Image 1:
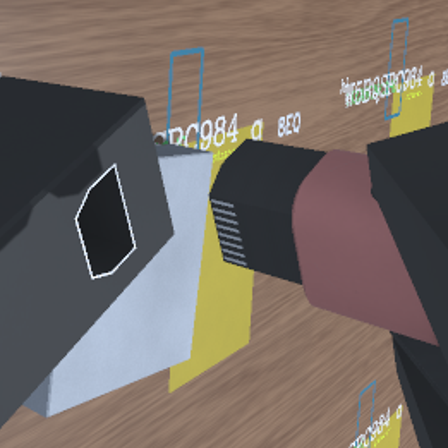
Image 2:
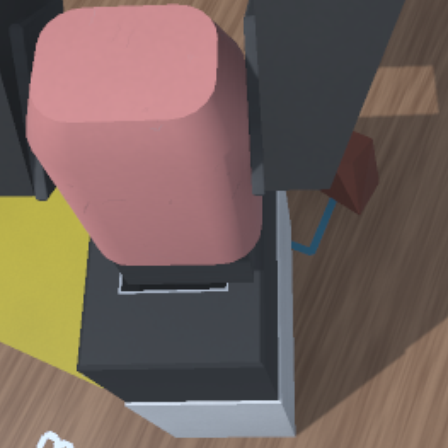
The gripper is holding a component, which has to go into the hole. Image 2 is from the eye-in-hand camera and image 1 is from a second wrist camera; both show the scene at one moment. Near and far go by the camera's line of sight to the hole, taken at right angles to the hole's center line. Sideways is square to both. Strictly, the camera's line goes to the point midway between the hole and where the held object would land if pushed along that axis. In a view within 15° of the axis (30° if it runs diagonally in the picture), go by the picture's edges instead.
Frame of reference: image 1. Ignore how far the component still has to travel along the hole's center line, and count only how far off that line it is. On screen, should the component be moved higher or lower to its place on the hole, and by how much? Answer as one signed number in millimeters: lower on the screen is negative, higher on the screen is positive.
-9 mm

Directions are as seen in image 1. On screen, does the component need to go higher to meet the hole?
No

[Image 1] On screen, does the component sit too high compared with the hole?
Yes

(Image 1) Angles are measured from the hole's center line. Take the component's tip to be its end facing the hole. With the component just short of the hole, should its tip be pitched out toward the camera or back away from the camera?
Out toward the camera
